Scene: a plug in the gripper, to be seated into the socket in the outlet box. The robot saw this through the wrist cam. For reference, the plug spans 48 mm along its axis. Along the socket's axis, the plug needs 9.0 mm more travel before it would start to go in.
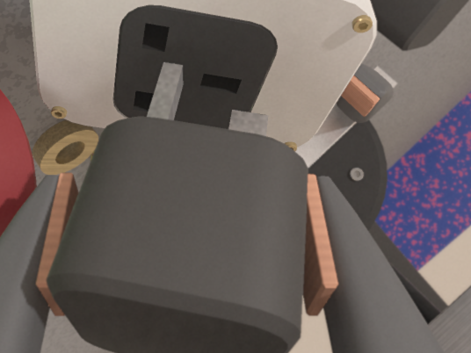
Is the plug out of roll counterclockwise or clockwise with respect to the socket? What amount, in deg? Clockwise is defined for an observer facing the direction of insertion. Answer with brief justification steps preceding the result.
Across its tip, its midline runs from (166, 103) to (267, 119)
Matched to the socket, that would run from (166, 98) to (265, 124)
So it's rolled about 9° counterclockwise
Answer: 9 deg counterclockwise
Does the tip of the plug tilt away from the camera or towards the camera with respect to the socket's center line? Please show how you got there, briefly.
Tip at (216, 111)
30 mm back along its center line: (190, 237)
If it were straight, that would be at (213, 237)
The difference has a component of 3.1 px away from the camera
At about 2.38 px/mm, that's 3.1 / 2.38 = 1.3 mm
Its tail end leans asin(1.3 / 30) = 2° that way, so its tip points towards the camera
Answer: towards
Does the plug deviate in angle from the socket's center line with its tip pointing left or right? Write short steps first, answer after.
Tip at (216, 111)
30 mm back along its center line: (190, 237)
If it were straight, that would be at (213, 237)
The difference has a component of 22.2 px left
At about 5.42 px/mm, that's 22.2 / 5.42 = 4.1 mm
Its tail end leans asin(4.1 / 30) = 8° that way, so its tip points right
Answer: right
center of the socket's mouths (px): (189, 78)
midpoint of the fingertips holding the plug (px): (187, 192)
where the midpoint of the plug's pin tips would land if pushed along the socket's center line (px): (216, 81)
